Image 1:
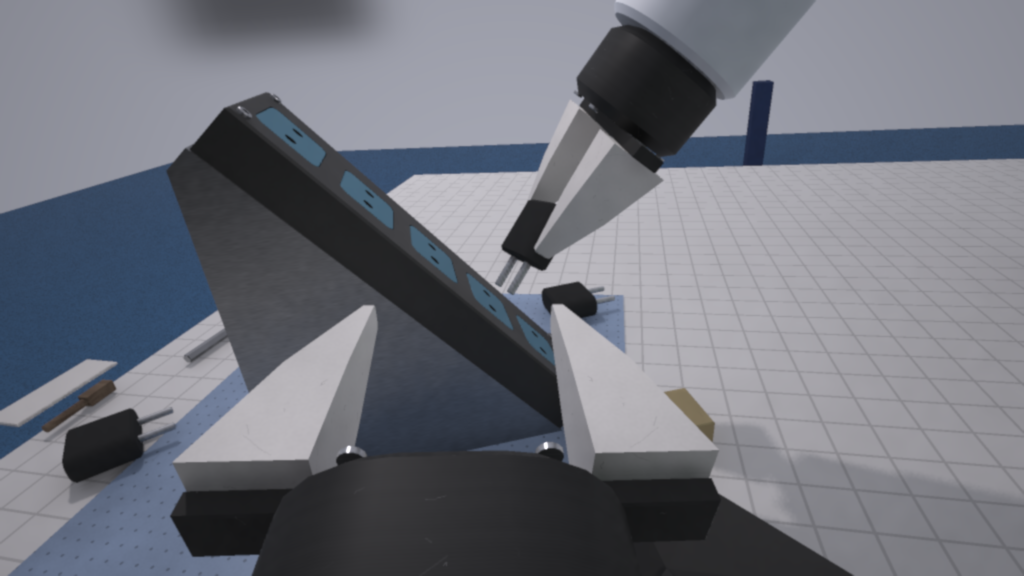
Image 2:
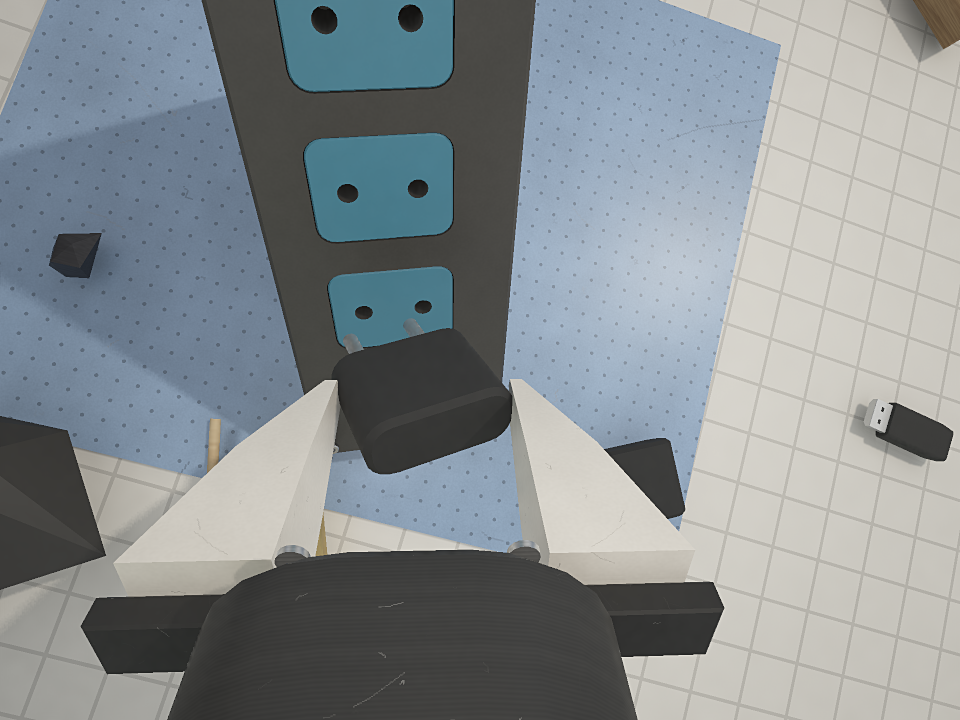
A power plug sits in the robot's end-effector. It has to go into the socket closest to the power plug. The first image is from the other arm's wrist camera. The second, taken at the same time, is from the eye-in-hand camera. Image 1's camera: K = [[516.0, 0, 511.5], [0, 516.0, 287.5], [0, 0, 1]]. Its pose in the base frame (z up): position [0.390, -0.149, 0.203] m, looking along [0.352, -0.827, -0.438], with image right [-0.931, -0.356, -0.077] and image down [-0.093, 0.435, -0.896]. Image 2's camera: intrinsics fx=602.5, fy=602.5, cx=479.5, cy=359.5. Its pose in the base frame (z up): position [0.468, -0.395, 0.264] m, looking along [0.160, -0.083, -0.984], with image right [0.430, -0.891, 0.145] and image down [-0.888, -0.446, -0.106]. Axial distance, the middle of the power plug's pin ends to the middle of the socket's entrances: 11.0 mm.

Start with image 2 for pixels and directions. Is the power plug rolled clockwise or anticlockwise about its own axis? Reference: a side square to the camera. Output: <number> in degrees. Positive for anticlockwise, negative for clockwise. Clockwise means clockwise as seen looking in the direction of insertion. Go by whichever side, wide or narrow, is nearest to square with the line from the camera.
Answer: -20.0
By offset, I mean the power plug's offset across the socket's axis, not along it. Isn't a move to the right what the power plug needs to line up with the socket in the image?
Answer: Yes
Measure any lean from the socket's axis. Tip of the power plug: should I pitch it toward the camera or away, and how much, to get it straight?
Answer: Toward, 9.7°
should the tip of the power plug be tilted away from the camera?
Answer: no
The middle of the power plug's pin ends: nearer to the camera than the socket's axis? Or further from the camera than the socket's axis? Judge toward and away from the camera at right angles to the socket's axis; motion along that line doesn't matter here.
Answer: Nearer
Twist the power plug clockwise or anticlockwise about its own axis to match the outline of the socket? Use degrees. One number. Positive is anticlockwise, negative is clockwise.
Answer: -0.1
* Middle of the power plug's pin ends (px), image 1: (503, 289)
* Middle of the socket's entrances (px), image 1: (489, 300)
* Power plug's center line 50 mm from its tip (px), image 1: (550, 210)
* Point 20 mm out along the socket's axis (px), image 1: (515, 275)
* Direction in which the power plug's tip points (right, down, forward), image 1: [-0.51, 0.86, 0.00]
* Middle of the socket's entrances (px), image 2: (393, 309)
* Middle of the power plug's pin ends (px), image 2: (379, 331)
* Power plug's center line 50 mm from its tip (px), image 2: (442, 430)
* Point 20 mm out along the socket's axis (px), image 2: (399, 352)
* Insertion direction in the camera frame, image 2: [-0.19, -0.70, 0.69]
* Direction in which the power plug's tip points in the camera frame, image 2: [-0.43, -0.52, 0.74]
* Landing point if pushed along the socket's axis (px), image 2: (377, 308)
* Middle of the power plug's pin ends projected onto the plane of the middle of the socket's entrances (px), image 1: (489, 303)
